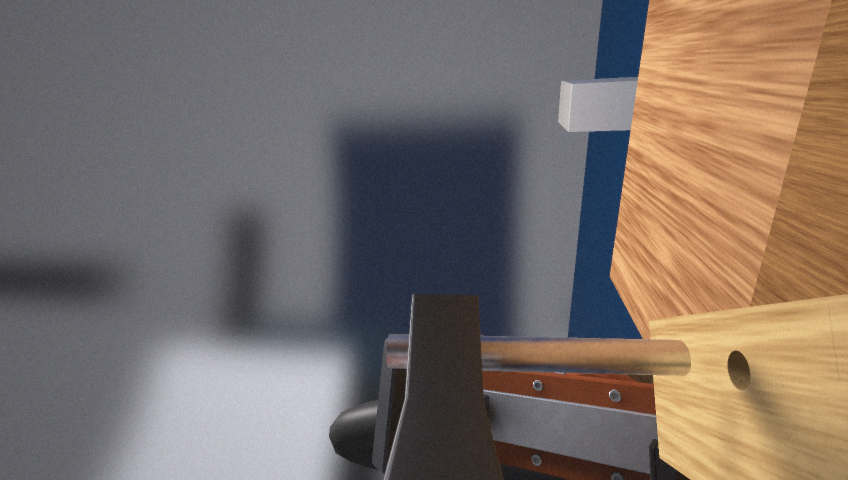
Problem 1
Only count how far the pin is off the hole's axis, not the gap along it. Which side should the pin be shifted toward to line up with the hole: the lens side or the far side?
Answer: the lens side
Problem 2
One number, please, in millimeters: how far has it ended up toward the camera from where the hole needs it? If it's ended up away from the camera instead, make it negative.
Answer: -1.4 mm
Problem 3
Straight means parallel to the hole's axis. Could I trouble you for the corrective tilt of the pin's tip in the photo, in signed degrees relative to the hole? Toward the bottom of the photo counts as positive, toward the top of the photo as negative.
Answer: +2°
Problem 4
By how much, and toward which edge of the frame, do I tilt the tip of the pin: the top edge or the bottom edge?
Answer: 2° toward the bottom edge
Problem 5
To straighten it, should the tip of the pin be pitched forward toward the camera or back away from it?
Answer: The tip should be pitched forward toward the camera.
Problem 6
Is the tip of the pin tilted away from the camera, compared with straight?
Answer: Yes
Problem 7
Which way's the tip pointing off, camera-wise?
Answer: Away from the camera.
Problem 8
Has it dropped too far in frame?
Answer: No
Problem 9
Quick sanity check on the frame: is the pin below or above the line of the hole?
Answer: Above
